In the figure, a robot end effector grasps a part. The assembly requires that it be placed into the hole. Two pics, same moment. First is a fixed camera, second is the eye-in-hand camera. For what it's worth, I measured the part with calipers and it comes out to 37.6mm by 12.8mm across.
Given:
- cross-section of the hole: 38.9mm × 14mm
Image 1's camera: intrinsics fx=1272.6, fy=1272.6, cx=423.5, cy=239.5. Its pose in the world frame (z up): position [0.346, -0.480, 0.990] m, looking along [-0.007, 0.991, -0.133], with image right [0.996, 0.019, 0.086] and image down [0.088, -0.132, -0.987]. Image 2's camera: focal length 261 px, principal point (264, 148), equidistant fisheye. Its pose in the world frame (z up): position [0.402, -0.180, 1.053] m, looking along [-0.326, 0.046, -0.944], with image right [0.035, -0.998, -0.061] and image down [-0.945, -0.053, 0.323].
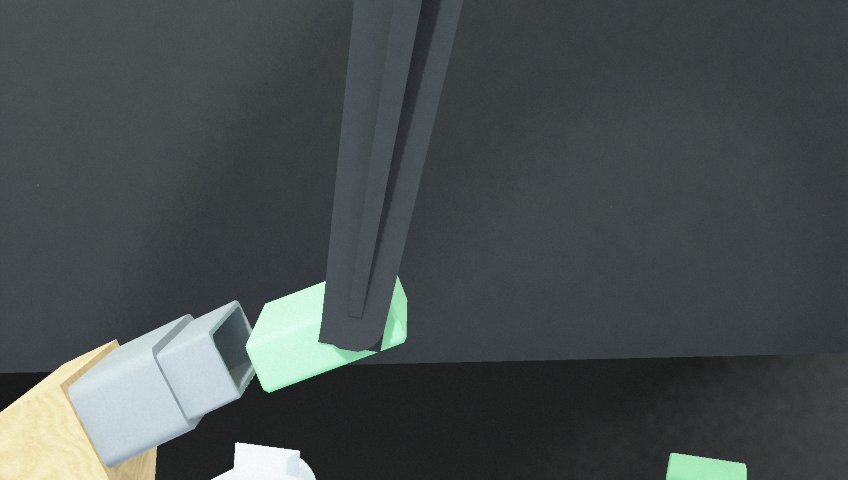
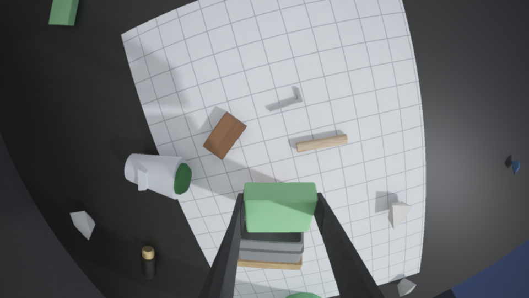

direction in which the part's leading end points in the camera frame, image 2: [0.00, 0.71, 0.71]

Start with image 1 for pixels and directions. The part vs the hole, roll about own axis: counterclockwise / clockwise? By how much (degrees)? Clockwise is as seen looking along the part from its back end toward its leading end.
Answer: 4° counterclockwise
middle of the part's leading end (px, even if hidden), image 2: (277, 223)
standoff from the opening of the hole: 6 mm
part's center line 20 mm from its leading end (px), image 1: (341, 317)
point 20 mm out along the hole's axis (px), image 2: (271, 217)
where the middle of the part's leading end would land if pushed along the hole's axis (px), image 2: (277, 227)

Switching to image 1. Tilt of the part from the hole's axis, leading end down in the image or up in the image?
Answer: up

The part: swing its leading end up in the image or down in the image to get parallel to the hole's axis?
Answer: down
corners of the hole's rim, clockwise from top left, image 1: (239, 304), (263, 353), (238, 390), (211, 336)
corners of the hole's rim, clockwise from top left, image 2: (241, 218), (301, 222), (301, 242), (238, 238)
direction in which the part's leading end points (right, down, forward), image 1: [-0.93, 0.35, 0.06]
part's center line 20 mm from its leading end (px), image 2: (279, 206)
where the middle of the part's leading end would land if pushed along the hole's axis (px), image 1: (240, 358)
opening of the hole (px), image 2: (270, 230)

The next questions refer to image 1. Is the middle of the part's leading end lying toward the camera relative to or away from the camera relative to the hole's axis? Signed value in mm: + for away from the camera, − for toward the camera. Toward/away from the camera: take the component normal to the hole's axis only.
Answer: -4

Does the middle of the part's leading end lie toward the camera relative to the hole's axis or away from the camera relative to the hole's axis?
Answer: toward
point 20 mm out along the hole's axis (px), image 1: (312, 310)
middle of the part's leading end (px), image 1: (264, 347)
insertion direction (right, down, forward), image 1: [-0.90, 0.42, 0.07]
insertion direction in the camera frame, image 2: [0.00, 0.65, 0.76]
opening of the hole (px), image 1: (238, 345)

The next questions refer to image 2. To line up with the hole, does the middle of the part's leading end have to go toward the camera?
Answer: yes

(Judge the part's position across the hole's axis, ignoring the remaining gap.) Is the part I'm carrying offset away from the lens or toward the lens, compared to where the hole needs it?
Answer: It's offset away from the lens.
